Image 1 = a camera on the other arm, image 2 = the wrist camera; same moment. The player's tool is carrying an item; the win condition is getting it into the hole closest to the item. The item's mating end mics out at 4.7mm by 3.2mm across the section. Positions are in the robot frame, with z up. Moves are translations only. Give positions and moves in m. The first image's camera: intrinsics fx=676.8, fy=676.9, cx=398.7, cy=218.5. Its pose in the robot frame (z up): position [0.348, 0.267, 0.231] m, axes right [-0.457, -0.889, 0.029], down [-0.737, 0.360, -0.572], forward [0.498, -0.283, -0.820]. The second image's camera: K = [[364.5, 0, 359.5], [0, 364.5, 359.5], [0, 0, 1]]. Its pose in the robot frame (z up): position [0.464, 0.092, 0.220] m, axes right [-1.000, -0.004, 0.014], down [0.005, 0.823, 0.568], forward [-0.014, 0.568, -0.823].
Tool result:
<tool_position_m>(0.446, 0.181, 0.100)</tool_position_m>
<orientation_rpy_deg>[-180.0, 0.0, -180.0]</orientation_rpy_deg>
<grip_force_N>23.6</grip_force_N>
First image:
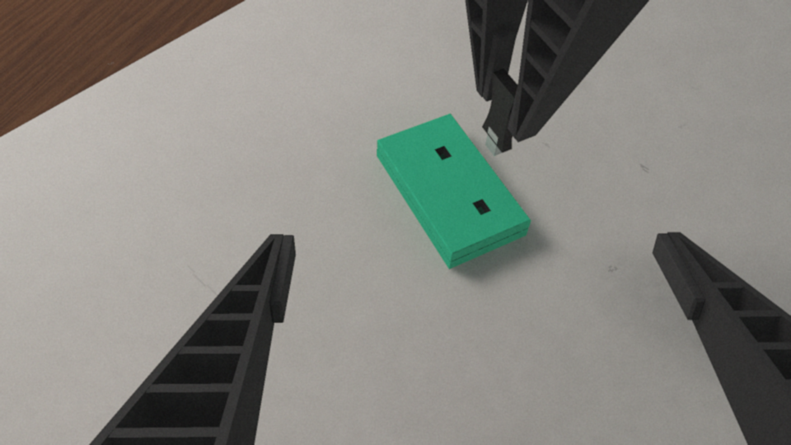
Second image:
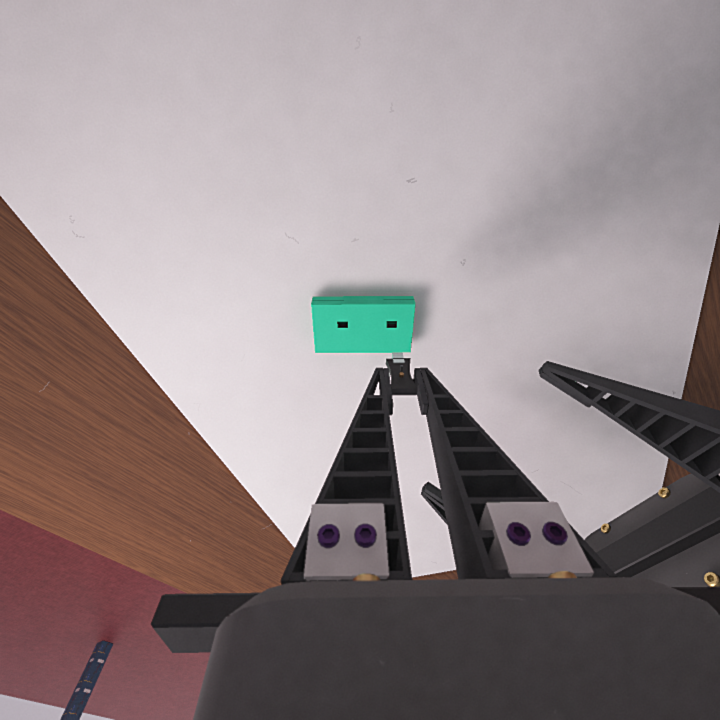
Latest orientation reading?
[-180.0, 0.0, -180.0]

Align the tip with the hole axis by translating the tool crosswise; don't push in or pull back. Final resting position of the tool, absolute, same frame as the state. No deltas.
(0.446, 0.181, 0.100)

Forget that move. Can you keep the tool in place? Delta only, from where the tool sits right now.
(0.000, 0.000, 0.000)
